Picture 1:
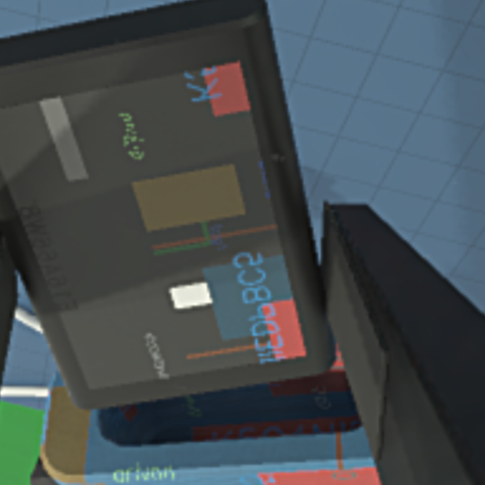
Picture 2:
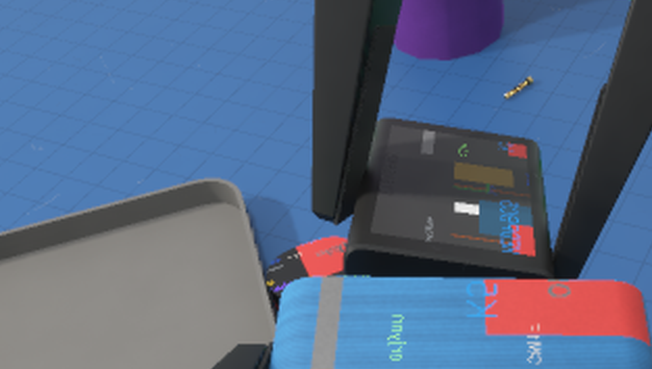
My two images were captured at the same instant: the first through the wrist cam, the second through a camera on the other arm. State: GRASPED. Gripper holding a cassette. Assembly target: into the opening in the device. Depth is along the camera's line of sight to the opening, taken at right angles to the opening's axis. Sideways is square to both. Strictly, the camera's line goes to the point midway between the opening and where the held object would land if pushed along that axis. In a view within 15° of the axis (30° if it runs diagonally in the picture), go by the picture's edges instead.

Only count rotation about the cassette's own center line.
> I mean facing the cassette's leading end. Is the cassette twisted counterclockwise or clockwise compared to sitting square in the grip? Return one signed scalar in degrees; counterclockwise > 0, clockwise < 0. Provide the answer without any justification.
2

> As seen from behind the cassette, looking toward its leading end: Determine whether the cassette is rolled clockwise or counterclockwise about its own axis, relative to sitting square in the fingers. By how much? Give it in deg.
2° clockwise

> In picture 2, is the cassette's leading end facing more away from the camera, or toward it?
toward

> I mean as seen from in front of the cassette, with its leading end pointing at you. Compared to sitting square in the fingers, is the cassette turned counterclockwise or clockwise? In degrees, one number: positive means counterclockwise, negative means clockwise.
2
